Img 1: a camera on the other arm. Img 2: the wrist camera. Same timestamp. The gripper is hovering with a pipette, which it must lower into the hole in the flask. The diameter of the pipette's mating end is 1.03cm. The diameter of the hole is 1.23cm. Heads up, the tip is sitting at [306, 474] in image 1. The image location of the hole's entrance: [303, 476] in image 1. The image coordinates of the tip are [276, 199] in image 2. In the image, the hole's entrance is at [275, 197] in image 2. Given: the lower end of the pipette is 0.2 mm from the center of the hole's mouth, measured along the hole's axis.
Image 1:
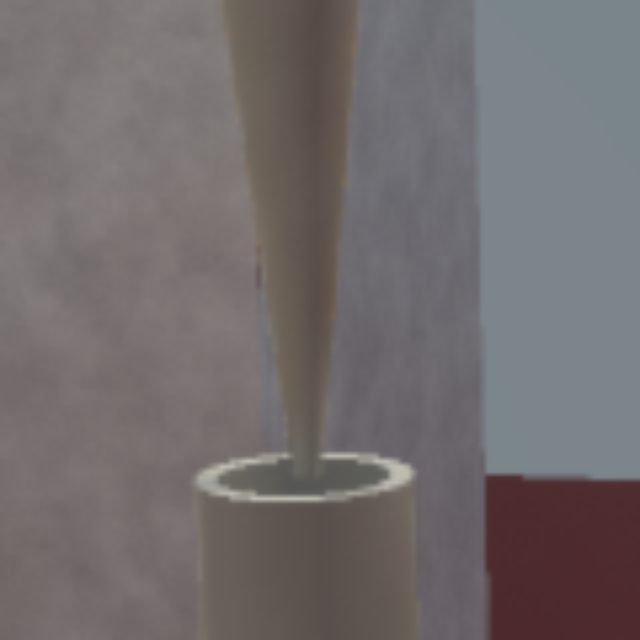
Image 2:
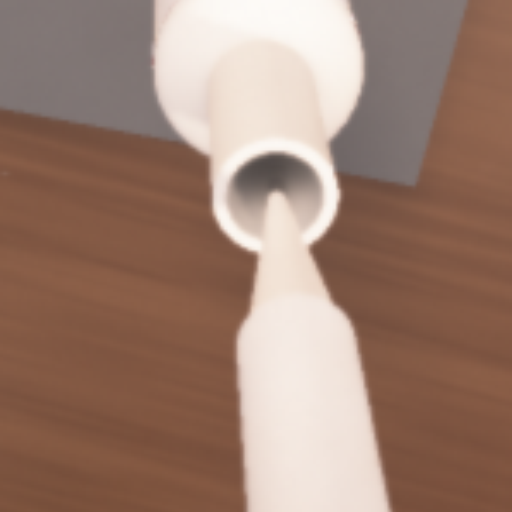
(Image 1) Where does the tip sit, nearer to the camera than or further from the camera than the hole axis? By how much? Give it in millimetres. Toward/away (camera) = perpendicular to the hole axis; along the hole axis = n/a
0.1 mm nearer
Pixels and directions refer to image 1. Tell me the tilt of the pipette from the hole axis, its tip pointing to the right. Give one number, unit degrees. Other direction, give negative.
0
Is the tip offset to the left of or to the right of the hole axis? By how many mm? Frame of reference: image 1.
0.2 mm right
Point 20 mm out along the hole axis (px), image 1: [293, 194]
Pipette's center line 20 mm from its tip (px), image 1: [297, 192]
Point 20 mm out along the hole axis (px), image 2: [284, 269]
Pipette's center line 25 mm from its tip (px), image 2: [289, 291]
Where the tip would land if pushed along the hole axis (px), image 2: [276, 198]
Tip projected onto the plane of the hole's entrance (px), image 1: [307, 476]
